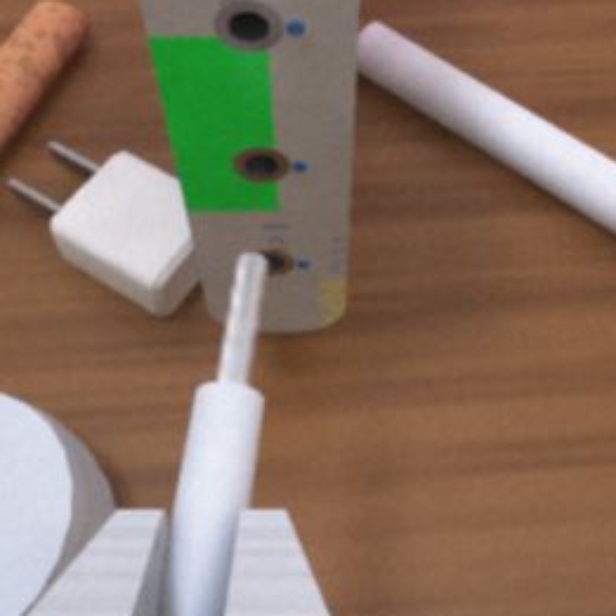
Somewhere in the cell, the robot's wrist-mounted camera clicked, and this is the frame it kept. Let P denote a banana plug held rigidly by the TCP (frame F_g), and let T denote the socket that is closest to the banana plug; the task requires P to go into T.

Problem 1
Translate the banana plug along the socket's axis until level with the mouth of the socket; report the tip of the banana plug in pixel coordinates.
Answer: x=258, y=172

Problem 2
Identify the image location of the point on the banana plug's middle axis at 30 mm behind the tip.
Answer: x=211, y=511

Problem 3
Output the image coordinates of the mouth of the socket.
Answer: x=261, y=165

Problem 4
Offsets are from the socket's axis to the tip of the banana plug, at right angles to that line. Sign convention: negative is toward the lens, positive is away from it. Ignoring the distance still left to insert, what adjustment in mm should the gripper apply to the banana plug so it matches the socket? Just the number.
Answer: -1.7

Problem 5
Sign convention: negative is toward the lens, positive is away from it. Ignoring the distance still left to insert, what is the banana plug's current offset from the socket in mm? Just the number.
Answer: 1.7

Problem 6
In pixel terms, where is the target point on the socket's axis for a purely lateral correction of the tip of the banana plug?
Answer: x=256, y=251

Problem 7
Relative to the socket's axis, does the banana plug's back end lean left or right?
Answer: left

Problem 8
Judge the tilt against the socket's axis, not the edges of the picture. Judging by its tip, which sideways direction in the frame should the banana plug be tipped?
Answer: Left

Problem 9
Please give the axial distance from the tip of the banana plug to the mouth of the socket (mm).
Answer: 13.3 mm

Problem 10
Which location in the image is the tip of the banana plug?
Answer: x=253, y=258

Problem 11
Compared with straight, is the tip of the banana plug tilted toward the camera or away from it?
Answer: The tip is tilted 2° away from the camera.

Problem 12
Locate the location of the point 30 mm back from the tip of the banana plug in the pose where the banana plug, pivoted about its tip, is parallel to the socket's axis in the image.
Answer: x=237, y=515
